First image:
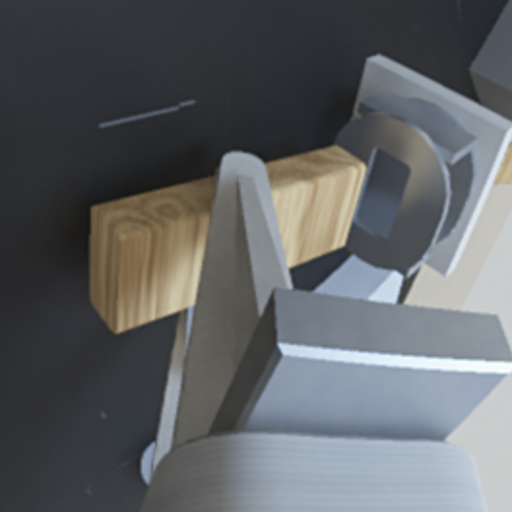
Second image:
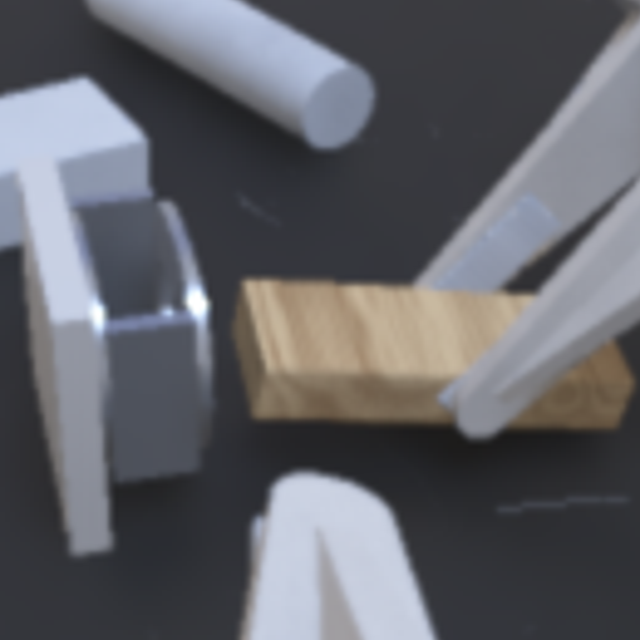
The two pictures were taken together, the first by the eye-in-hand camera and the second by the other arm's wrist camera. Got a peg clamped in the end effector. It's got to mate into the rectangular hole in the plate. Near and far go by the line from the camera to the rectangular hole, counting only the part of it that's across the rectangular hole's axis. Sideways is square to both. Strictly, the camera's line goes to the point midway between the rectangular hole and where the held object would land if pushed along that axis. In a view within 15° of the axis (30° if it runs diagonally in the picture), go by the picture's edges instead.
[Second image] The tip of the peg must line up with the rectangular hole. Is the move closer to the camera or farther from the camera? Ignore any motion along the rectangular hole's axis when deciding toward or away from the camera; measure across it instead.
closer
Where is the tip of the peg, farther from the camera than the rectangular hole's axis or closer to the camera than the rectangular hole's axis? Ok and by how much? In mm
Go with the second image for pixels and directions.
farther, 3.1 mm
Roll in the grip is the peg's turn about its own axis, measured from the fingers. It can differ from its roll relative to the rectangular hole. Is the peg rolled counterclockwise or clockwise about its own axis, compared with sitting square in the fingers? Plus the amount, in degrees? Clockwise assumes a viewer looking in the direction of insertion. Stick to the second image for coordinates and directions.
counterclockwise, 10°
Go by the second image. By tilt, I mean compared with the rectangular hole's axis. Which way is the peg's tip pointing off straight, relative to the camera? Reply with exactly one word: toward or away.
toward
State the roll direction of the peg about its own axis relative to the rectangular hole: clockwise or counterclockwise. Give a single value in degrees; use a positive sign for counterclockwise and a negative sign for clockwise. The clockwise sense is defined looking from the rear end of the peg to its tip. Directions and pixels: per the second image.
3
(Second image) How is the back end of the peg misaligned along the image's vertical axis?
Tilted down
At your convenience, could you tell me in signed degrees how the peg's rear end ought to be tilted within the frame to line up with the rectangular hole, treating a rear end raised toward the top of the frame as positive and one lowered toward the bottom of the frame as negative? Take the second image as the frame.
+9°
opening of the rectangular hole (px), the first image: (380,196)
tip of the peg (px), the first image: (338,197)
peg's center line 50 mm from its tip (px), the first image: (169,252)
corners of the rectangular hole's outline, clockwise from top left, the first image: (374,145), (412,167), (385,244), (351,221)
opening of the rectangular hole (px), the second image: (185,322)
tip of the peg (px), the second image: (248,347)
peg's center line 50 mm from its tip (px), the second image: (525,358)
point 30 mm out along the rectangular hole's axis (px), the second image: (360,302)
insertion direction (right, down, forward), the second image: [-0.96, 0.16, -0.22]
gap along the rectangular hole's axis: 10.6 mm
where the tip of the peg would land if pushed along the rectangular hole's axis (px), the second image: (186,355)
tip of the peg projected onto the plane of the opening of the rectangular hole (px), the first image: (362,182)
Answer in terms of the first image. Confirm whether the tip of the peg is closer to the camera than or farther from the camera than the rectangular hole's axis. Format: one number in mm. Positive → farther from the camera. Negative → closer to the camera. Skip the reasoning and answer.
2.9
